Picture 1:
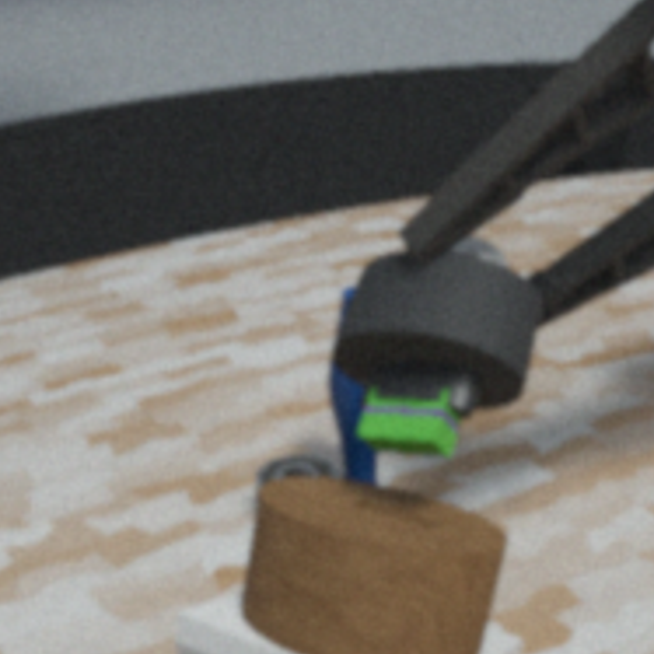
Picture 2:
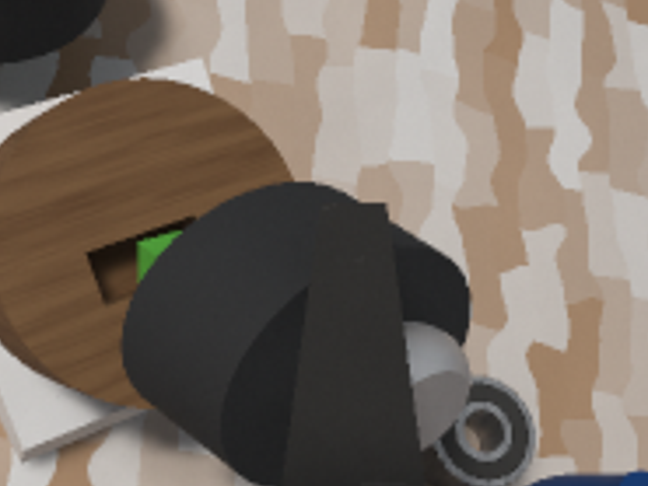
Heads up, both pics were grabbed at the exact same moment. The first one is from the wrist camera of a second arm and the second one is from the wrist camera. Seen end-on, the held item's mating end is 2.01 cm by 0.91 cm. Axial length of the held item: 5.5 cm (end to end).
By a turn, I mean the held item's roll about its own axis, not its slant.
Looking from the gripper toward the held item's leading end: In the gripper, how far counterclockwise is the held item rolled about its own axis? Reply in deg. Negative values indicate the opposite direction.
-8
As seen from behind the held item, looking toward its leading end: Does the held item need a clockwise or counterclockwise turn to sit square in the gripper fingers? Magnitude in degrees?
8° counterclockwise
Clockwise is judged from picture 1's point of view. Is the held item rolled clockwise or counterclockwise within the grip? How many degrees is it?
8° counterclockwise
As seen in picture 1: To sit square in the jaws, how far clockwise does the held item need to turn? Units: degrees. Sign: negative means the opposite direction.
8
